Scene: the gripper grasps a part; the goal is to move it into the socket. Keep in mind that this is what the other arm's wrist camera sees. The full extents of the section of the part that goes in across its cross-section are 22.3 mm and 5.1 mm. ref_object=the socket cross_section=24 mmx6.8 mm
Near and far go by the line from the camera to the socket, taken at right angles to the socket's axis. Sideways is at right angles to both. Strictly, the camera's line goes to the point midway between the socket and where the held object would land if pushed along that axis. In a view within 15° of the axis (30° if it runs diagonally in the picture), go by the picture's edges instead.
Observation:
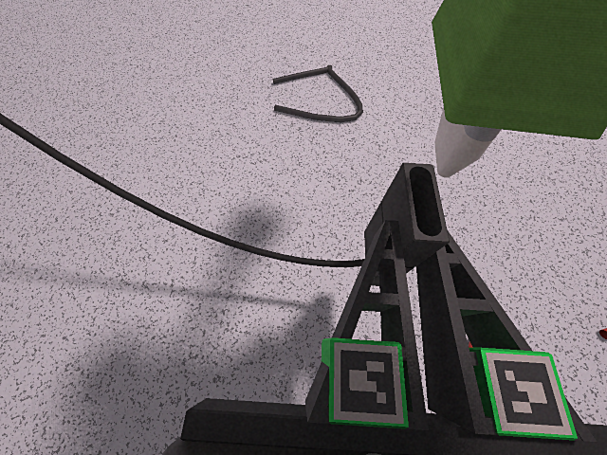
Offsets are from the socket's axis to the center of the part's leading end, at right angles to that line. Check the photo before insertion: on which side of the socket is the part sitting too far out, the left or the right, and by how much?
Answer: The left, 2.9 mm
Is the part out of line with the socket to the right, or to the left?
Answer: left
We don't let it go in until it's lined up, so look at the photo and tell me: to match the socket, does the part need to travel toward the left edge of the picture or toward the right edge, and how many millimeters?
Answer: Toward the right edge, 2.9 mm
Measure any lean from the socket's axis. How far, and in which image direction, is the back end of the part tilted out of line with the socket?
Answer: 6° to the left
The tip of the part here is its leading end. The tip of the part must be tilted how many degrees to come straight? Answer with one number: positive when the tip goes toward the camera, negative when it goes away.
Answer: -4°
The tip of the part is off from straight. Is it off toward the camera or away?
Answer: toward
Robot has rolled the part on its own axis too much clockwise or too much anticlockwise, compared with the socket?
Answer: clockwise
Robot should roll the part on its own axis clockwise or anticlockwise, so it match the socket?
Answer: anticlockwise
